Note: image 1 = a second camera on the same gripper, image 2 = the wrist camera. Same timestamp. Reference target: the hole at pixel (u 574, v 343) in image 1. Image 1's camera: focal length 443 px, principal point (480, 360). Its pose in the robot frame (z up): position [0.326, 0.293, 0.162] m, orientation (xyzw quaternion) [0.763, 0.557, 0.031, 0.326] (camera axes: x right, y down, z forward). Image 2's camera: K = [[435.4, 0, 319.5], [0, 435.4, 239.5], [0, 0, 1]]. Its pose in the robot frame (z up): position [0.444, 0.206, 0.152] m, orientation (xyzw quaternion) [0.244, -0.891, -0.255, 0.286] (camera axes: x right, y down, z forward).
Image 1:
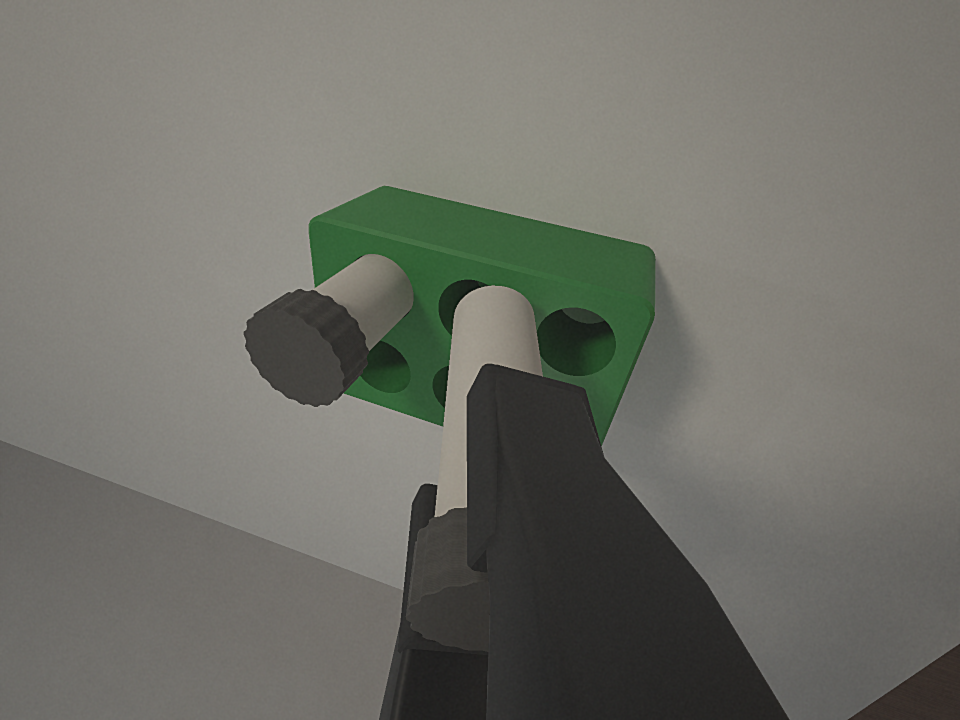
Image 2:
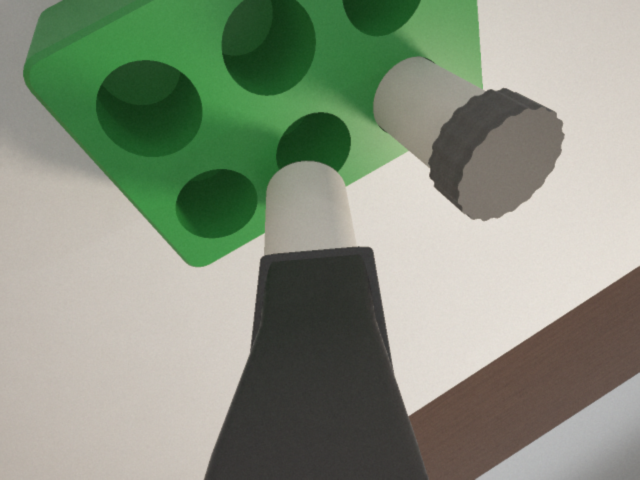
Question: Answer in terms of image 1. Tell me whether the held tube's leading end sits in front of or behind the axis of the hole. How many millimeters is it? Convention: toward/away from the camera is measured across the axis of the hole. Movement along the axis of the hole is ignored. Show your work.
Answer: Image 1: tip at (494, 318), hole at (574, 343)
Image 2: tip at (306, 193), hole at (218, 205)
Let g be the gap along the axis, d the offset away from image 1's camera, and s the offset to the right in image 1
s ≈ -24.8 mm
In image 1 it looks -0.8 mm out along the axis: 0.52 g + 0.84 d + 0.15 s = -0.8
In image 2 it looks 5.8 mm out along the axis: 0.57 g - 0.82 d + 0.02 s = 5.8
Solving: g = 8.5 mm, d = -1.8 mm
Answer: In front, 1.8 mm
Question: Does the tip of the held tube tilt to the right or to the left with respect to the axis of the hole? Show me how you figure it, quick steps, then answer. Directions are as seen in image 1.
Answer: Tip at (494, 318)
20 mm back along its center line: (494, 363)
If it were straight, that would be at (471, 354)
The difference has a component of 25.2 px to the right
At about 3.89 px/mm, that's 25.2 / 3.89 = 6.5 mm
Its rear end leans asin(6.5 / 20) = 19° that way, so its tip points to the left
Answer: Left
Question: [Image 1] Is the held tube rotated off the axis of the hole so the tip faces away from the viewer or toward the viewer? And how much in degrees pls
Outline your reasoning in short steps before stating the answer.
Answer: If it were straight, the held tube would be seen about 33° from end-on
It's seen about 35° from end-on
Its rear end leans 35 - 33 = 2° away from the viewer, so its tip points toward the viewer
Answer: Toward, 2°
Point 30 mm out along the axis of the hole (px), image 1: (556, 403)
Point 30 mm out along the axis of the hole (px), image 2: (245, 271)
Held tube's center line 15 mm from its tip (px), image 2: (308, 226)
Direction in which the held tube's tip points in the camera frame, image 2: [-0.07, -0.67, 0.74]
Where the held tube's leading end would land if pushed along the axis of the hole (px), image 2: (296, 179)
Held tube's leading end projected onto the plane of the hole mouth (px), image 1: (501, 305)
